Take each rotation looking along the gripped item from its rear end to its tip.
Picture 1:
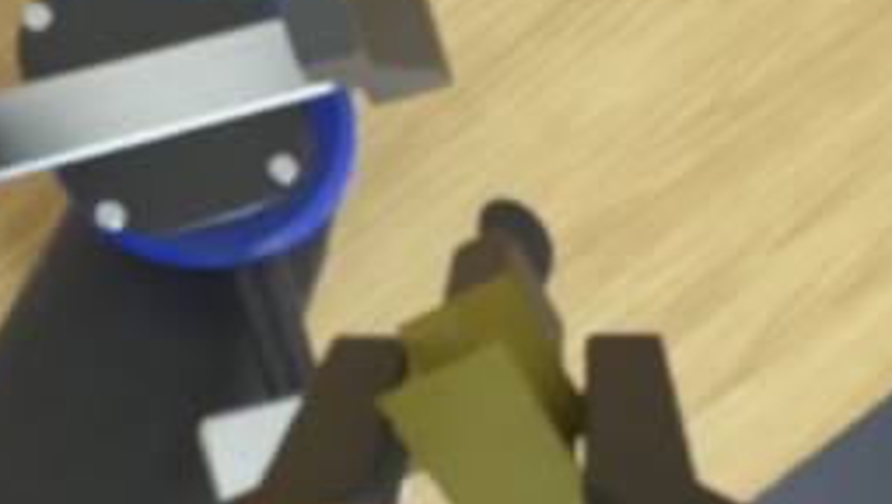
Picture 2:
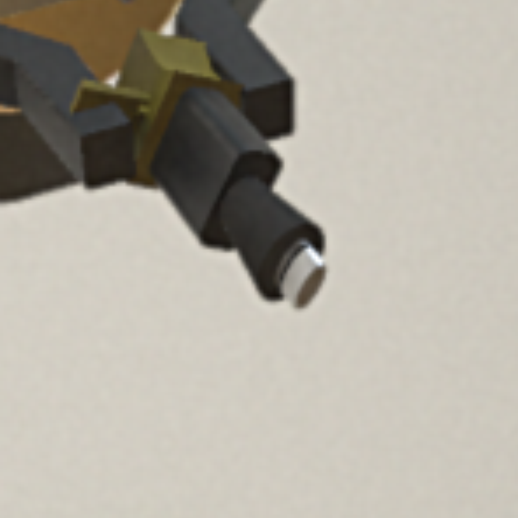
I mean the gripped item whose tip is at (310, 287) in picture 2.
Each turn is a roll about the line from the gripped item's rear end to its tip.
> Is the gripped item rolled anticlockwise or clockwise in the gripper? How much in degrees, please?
anticlockwise, 27 degrees
